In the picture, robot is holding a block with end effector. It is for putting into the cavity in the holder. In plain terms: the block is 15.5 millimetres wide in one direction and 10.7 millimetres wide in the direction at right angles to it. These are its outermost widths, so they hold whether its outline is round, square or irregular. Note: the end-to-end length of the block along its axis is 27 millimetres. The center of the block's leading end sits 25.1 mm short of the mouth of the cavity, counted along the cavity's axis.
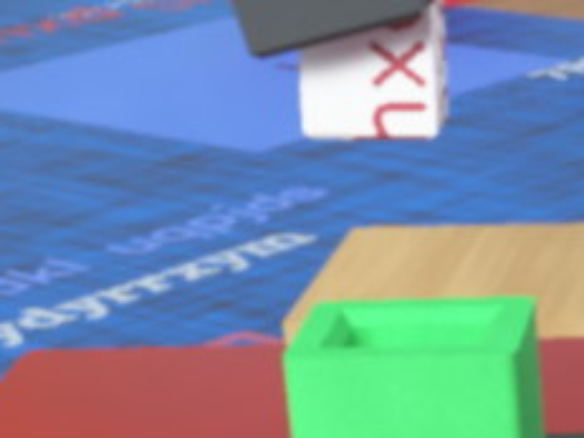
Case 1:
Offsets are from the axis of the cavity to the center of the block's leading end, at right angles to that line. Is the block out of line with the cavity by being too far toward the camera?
Yes
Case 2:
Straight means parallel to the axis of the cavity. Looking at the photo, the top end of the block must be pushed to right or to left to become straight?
left
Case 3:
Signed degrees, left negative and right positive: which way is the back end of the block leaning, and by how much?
+2.2°
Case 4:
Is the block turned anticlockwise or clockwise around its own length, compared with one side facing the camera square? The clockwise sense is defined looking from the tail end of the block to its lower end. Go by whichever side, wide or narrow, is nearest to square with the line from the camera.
Clockwise
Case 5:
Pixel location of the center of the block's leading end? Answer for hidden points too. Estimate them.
[377, 130]
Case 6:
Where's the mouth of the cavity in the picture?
[412, 326]
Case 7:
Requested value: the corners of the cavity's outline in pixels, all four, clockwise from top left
[352, 313], [487, 309], [475, 340], [335, 343]
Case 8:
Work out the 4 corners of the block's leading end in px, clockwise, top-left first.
[326, 121], [441, 122], [430, 139], [312, 138]
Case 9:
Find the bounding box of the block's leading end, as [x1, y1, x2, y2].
[312, 121, 441, 139]
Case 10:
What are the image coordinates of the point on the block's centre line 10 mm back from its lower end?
[372, 44]
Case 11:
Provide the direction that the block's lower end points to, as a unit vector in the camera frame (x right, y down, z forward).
[0.01, 0.91, 0.42]
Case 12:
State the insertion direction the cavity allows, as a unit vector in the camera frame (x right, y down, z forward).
[0.04, 0.90, 0.43]
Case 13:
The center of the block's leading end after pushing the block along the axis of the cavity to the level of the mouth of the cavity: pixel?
[396, 333]
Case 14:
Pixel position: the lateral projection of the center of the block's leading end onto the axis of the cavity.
[394, 124]
